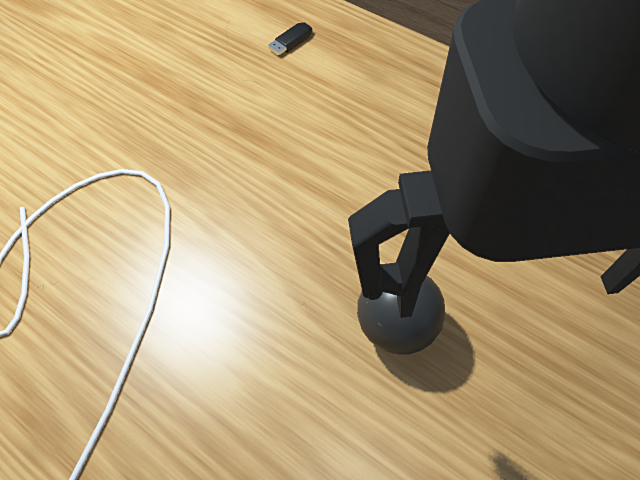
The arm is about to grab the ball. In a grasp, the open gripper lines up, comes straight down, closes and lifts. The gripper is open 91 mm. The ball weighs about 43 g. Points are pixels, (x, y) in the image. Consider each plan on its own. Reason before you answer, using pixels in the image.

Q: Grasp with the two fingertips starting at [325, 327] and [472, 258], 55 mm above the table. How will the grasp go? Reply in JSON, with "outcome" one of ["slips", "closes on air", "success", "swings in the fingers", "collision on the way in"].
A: Way in: clear.
Between the pads: nothing. They close 4 mm short of it.
Answer: {"outcome": "closes on air"}

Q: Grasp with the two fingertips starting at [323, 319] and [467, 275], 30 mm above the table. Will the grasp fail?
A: Way in: clear.
The fingers overlap it by 21 mm from their tips.
Width at the pads: 49 mm
Once gripped, the pads press on it about 10° from head-on.
Weight: about 43 g
Center of mass: [400, 310], 7 mm horizontally from the middle of where it's gripped
The pads can hold that.
Answer: No.
